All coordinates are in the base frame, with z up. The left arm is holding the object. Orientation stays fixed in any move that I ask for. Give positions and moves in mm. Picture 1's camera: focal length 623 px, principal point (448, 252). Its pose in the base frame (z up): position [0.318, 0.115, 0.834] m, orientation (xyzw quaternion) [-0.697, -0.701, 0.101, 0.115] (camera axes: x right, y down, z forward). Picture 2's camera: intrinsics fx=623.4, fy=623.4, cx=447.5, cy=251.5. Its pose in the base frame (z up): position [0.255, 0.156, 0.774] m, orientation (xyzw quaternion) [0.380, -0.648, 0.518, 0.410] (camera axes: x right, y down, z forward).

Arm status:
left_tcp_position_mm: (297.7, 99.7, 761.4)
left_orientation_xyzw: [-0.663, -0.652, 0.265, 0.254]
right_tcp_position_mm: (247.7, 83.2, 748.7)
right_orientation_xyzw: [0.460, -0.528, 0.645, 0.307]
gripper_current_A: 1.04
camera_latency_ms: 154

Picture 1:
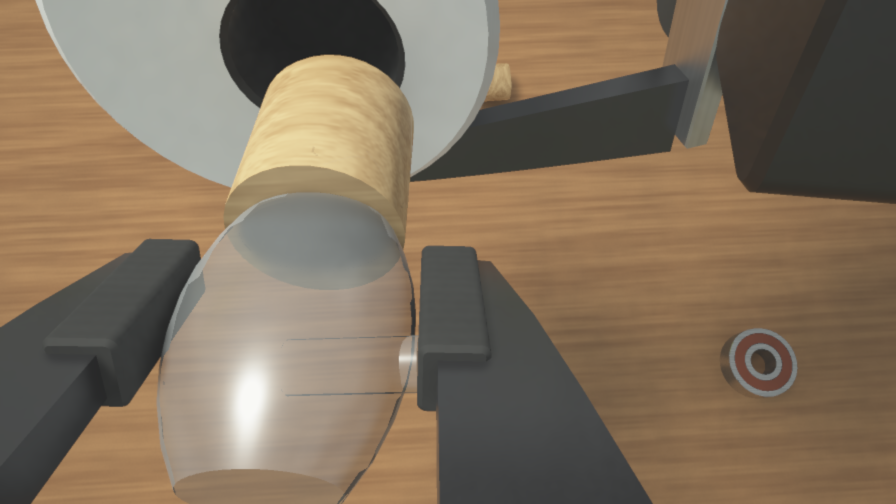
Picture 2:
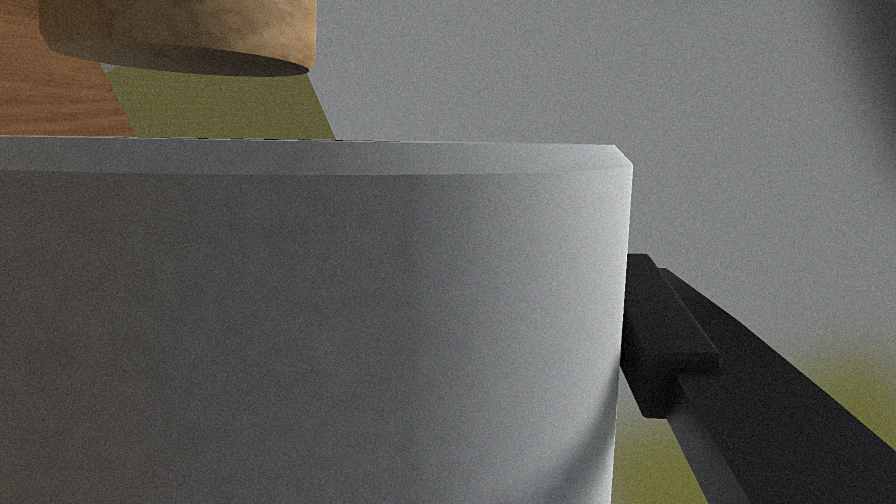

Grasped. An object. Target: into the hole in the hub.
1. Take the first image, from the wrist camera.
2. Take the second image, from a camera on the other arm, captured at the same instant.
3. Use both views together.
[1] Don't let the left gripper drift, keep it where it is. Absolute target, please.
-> (297.7, 99.7, 761.4)
